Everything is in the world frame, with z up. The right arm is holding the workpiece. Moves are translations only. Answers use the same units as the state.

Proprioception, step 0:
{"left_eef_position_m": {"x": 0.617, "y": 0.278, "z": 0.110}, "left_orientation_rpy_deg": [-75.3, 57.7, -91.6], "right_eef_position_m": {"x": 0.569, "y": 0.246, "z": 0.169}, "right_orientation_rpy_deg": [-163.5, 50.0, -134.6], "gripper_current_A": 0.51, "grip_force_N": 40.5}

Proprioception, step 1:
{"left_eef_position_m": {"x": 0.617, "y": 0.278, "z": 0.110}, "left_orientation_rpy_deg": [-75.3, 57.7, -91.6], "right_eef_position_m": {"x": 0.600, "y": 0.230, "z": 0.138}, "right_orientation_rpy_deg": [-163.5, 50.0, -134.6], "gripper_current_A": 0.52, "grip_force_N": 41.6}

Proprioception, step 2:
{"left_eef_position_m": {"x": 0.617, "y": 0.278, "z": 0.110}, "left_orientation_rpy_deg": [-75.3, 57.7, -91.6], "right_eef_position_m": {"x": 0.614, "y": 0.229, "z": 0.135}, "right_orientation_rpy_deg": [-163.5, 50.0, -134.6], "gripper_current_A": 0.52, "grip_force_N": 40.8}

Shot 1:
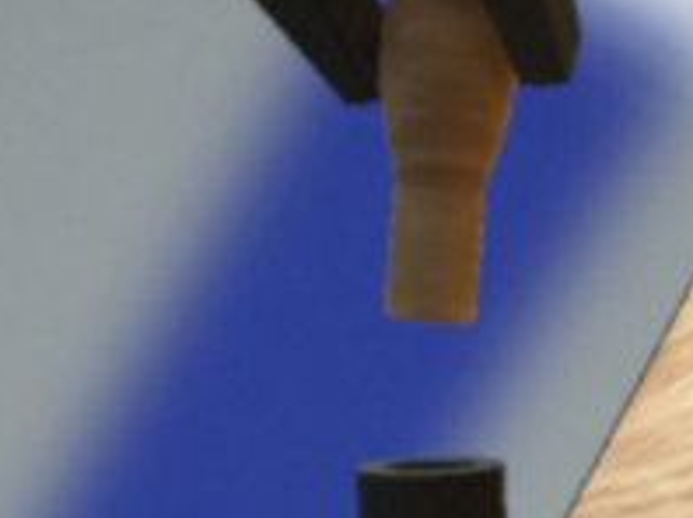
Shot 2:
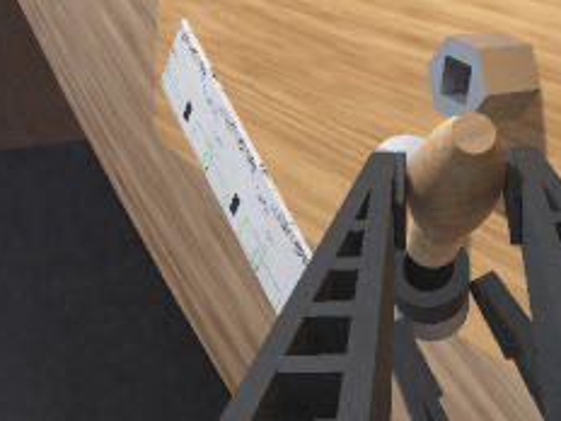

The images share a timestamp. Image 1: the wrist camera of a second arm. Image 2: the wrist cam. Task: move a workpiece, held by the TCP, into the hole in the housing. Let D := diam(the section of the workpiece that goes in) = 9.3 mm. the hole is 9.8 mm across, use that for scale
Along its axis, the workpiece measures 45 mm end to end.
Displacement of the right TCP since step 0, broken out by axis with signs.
{"x": 0.045, "y": -0.017, "z": -0.034}
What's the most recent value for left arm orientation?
[-75.3, 57.7, -91.6]
